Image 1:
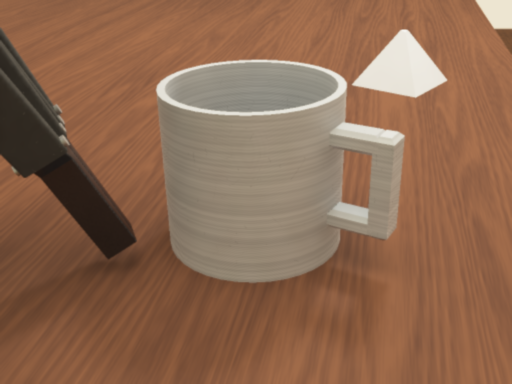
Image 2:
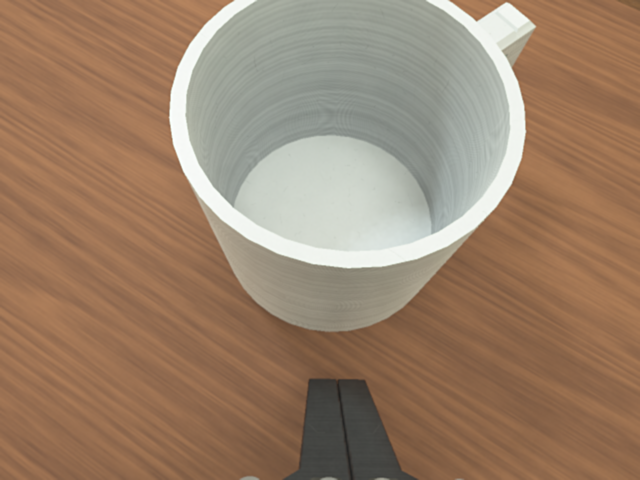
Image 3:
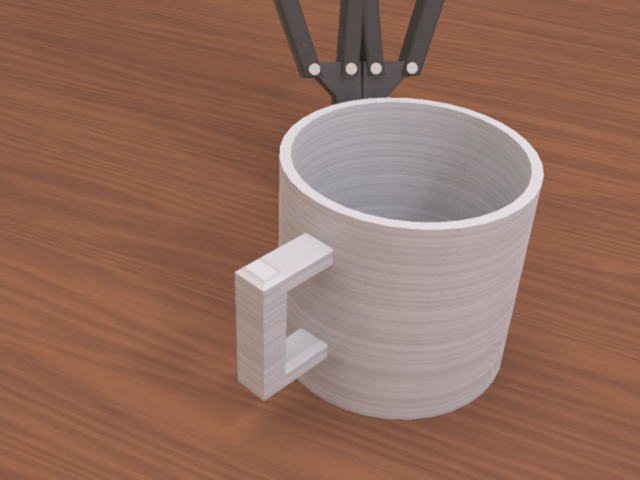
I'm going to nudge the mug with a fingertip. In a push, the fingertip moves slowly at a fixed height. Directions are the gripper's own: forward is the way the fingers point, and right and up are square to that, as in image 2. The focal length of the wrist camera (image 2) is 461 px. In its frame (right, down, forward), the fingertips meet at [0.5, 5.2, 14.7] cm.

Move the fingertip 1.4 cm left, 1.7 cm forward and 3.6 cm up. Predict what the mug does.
It slides, and turns clockwise by about 10° (seen from above).
